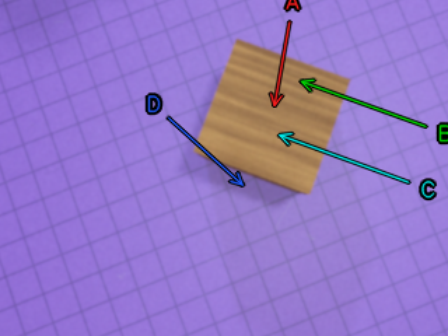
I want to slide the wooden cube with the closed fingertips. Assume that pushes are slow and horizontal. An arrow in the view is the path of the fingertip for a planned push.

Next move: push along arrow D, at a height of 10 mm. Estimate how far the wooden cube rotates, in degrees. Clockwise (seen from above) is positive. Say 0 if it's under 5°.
-42
